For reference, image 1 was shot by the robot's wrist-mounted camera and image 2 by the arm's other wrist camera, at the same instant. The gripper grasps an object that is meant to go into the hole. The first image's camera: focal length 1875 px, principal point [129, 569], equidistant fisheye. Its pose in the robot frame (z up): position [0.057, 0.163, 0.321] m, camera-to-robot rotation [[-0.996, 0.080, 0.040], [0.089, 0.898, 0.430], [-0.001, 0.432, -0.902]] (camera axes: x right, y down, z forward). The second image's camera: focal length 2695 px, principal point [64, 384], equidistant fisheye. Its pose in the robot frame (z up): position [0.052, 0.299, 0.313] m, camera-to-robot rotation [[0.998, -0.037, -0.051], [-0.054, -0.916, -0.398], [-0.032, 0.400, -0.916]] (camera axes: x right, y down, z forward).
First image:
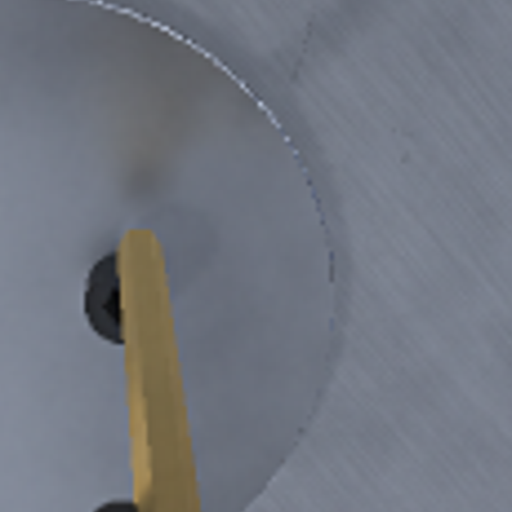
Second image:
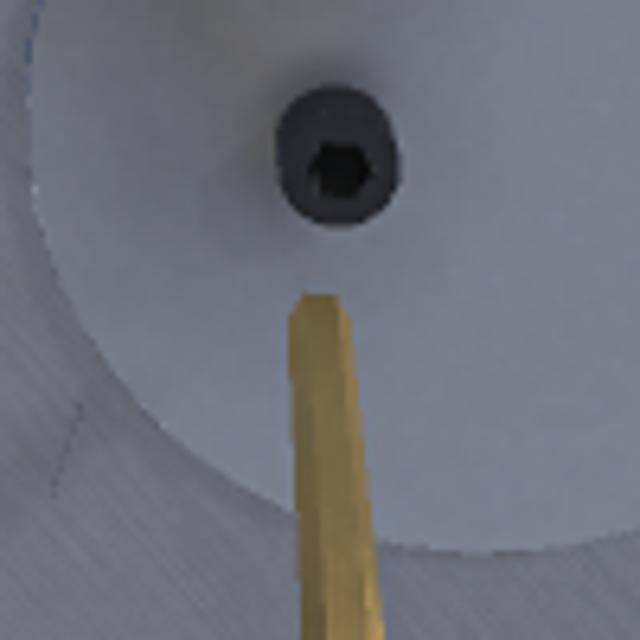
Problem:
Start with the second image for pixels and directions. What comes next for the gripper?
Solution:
Move the object 4 mm right and 9 mm toward the camera. Then push it straight in.

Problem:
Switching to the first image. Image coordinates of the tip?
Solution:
[139, 246]

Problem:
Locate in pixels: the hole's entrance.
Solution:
[126, 306]

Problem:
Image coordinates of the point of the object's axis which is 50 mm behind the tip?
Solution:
[156, 403]

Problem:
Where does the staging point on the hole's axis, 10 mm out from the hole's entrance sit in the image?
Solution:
[126, 333]

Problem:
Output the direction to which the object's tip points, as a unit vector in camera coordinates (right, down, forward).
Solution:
[-0.02, -0.44, 0.90]

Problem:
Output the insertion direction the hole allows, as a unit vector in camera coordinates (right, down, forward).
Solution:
[0.00, -0.43, 0.90]

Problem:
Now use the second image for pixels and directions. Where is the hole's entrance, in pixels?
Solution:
[340, 171]

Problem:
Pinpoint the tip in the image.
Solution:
[318, 317]

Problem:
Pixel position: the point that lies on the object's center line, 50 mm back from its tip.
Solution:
[341, 623]

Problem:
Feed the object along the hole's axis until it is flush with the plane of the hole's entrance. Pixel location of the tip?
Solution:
[313, 282]

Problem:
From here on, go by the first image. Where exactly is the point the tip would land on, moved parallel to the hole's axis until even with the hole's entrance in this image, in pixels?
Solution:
[139, 229]
